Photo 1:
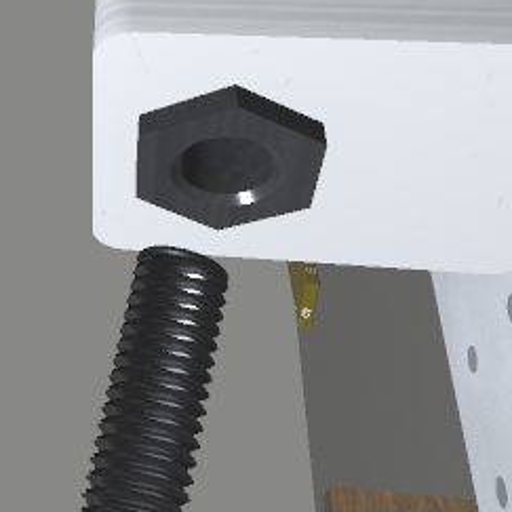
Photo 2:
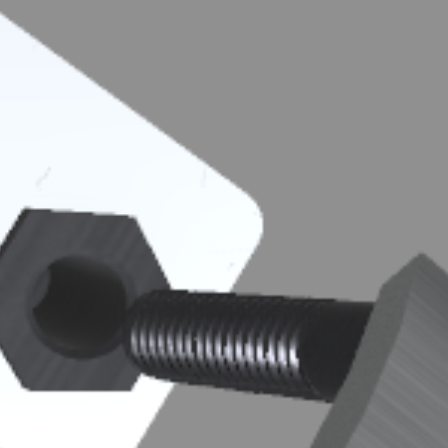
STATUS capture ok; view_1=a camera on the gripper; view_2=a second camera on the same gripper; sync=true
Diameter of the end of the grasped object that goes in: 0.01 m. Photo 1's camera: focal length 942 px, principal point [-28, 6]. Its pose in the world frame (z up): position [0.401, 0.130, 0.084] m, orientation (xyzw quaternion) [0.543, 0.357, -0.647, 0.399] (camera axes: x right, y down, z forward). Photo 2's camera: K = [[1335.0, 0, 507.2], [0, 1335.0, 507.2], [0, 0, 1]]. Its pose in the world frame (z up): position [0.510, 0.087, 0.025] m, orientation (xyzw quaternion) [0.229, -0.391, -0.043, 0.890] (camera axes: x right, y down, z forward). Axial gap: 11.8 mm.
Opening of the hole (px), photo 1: [226, 172]
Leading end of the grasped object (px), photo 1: [183, 264]
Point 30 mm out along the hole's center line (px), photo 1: [246, 439]
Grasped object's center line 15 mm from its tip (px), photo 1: [154, 408]
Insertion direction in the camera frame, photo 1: [0.13, -0.68, 0.72]
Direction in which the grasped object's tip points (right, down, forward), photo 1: [0.31, -0.80, 0.52]
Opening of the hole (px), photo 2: [82, 303]
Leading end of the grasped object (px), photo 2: [158, 334]
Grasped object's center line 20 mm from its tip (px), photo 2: [278, 346]
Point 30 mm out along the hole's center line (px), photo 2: [174, 338]
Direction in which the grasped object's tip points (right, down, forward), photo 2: [-0.76, -0.14, 0.64]
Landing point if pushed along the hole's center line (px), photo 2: [124, 321]
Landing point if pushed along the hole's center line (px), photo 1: [180, 174]
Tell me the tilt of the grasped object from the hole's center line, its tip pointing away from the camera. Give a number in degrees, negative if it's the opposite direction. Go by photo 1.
-10
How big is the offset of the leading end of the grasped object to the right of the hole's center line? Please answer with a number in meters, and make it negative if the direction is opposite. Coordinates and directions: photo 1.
-0.005
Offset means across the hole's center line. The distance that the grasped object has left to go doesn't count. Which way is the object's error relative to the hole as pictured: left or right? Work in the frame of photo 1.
Left
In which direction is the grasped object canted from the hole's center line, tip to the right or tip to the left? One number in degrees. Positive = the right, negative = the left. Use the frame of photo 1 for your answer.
13
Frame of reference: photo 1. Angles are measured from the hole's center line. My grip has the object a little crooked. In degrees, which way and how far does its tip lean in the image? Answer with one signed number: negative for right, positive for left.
-13°
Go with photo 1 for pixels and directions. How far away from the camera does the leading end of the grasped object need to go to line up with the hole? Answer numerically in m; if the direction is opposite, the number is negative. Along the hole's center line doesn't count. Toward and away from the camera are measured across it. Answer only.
0.000
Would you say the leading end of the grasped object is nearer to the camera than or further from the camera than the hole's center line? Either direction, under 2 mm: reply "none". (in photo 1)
none
